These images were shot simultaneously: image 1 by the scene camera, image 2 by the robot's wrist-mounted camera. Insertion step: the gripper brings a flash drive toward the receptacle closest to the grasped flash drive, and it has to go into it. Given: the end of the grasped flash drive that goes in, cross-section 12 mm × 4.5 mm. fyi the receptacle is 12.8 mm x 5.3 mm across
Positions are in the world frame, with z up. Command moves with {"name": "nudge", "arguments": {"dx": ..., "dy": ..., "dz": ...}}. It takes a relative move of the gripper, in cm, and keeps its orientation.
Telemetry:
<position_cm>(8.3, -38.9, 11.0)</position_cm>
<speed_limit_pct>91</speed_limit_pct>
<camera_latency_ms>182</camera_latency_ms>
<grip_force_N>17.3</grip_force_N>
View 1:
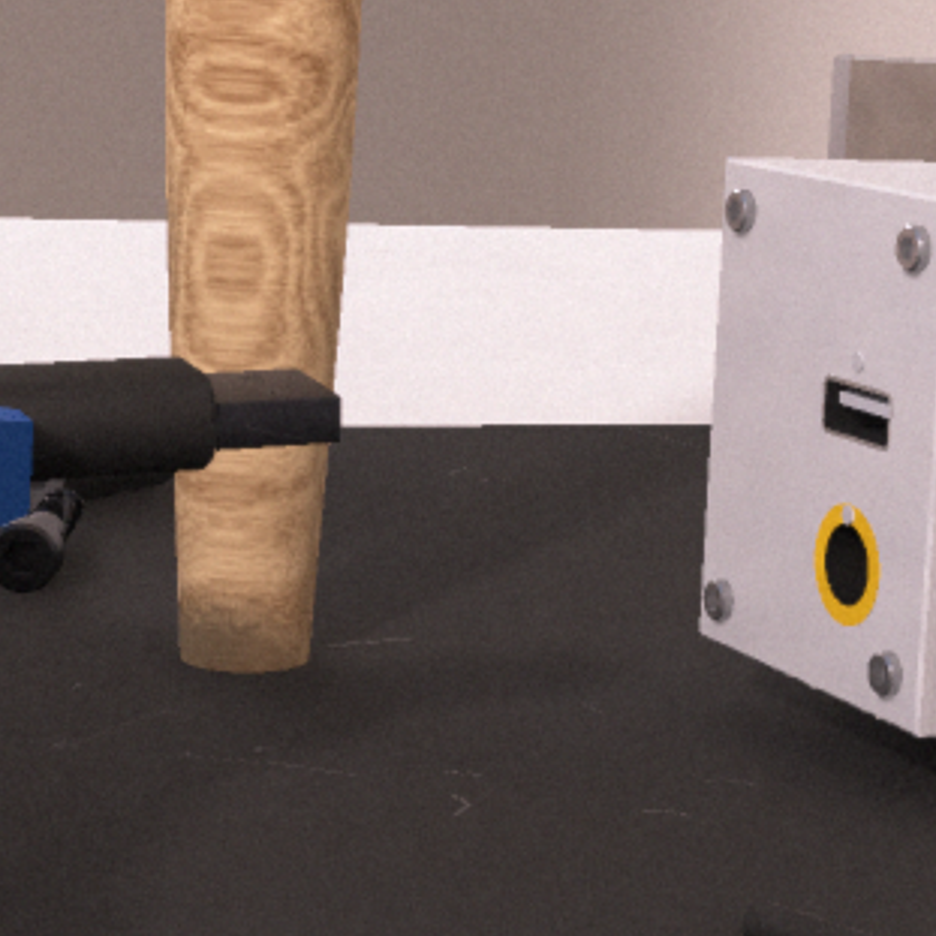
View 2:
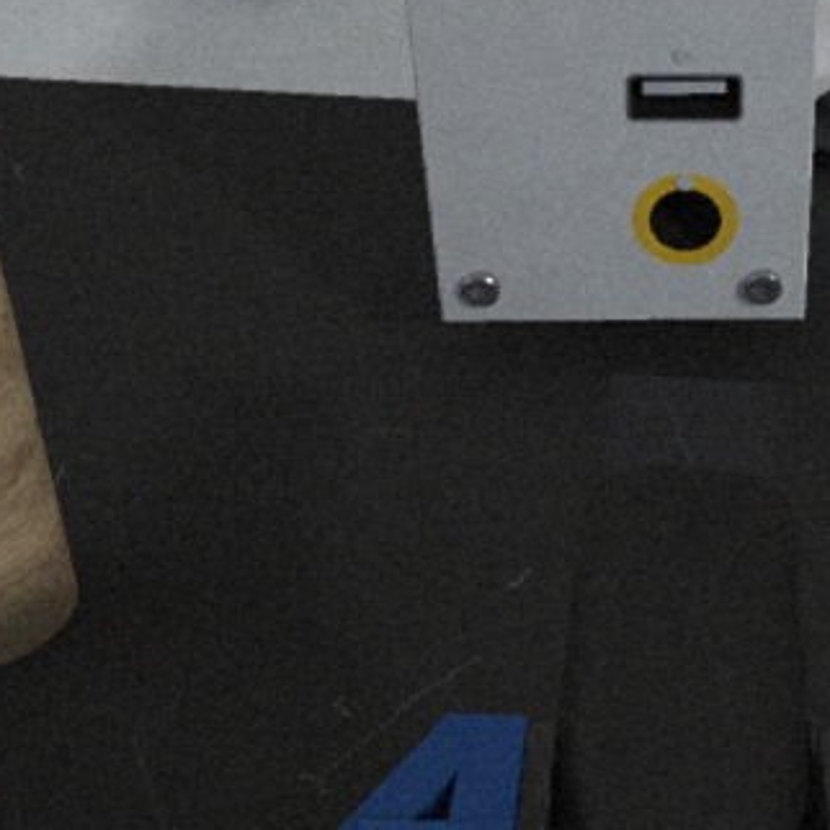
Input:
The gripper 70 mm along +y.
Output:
{"name": "nudge", "arguments": {"dx": 0.0, "dy": 7.0, "dz": 0.0}}
